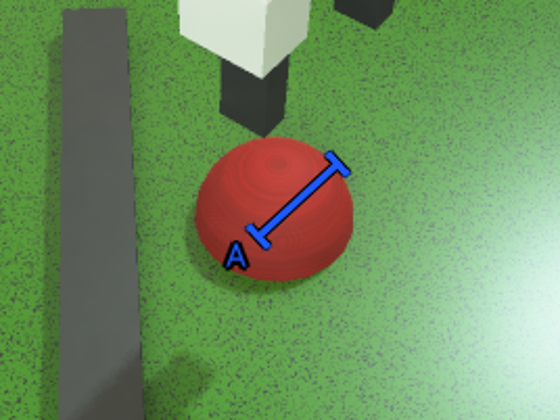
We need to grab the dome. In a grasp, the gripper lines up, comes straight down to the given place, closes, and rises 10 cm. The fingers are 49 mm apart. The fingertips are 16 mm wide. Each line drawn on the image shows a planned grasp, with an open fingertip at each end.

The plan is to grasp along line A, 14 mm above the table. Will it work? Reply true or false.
false
